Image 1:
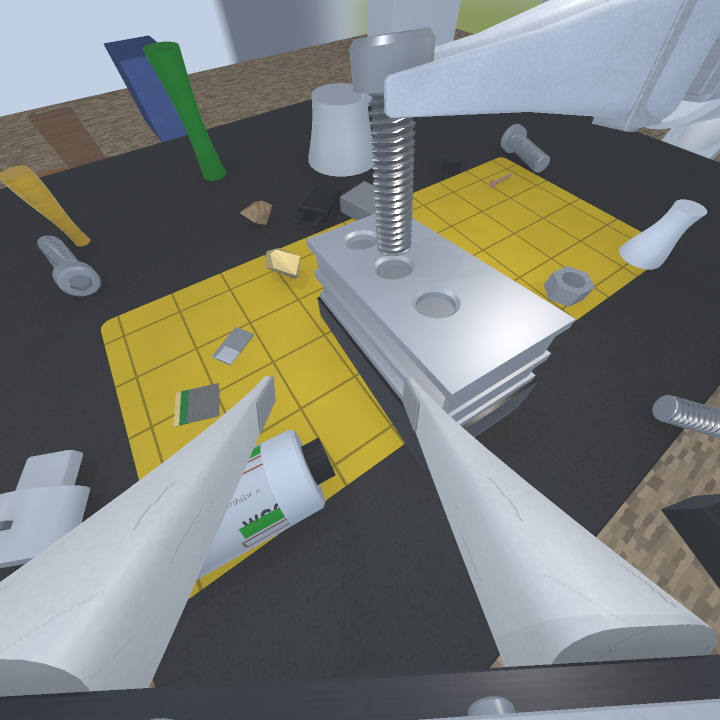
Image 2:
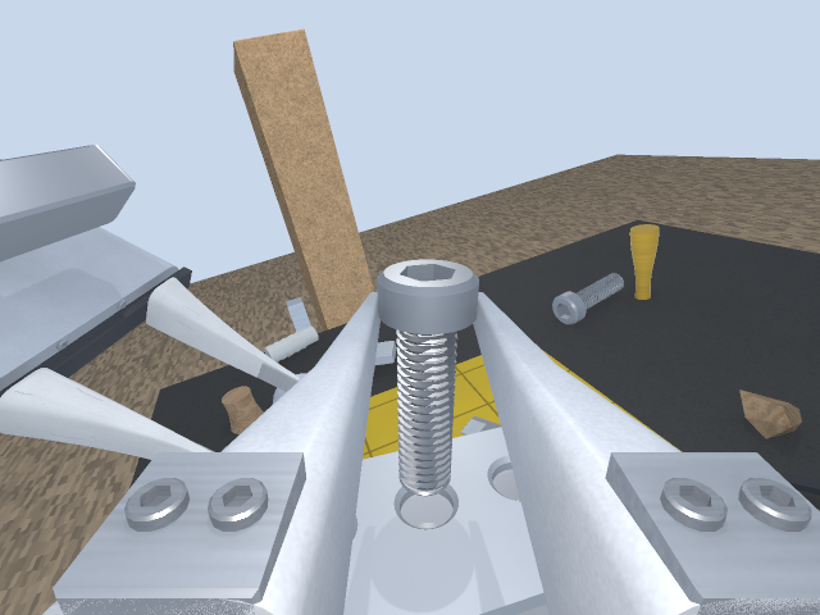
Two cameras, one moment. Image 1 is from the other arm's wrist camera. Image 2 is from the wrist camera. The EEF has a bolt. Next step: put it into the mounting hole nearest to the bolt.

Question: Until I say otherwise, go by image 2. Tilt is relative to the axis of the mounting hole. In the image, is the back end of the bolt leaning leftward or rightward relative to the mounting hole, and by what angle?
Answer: Rightward, 3.2°
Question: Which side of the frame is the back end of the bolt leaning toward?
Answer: Right
